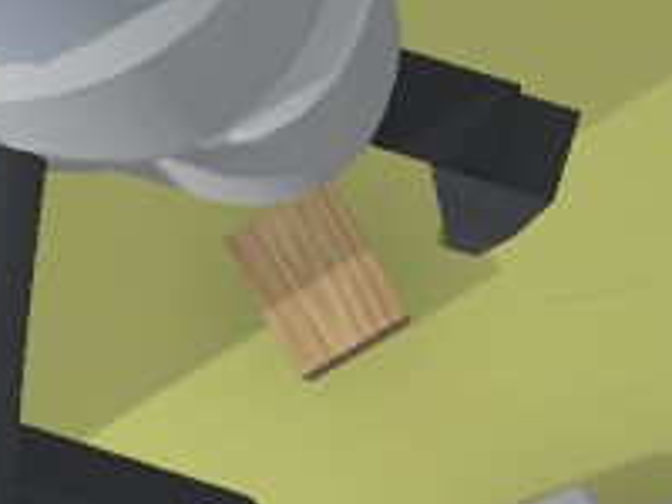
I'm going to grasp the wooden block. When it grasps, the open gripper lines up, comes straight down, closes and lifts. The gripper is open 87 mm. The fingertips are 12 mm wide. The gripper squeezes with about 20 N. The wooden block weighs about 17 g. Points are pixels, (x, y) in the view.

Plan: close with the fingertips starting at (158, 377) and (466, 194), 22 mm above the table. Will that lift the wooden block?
Yes.
